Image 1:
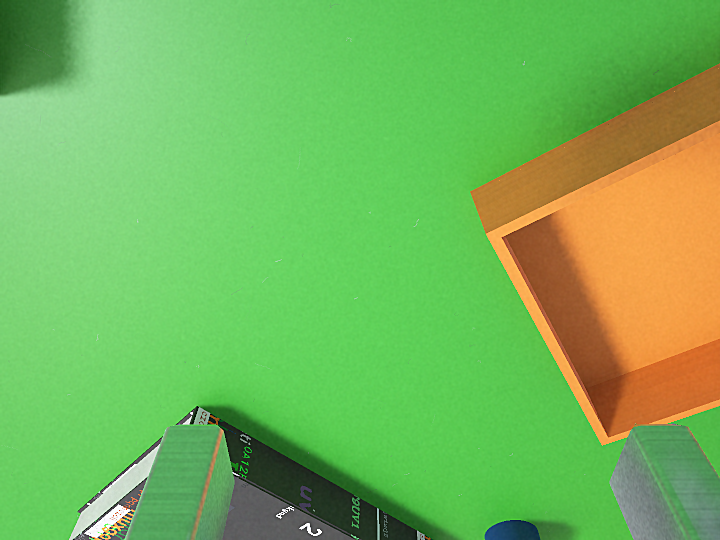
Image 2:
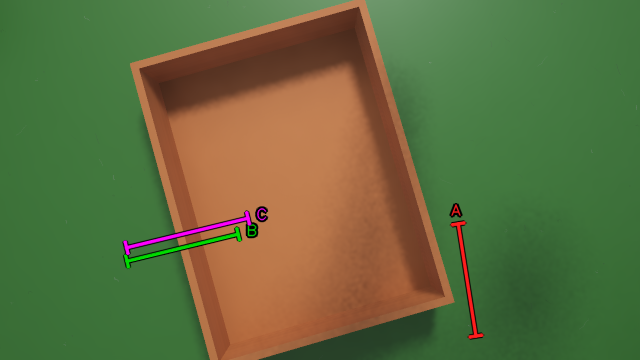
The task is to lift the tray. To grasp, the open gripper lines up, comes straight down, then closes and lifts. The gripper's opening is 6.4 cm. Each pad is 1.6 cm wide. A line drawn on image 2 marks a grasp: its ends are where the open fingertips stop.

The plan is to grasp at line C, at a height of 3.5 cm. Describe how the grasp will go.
The fingers miss it, and close on air.
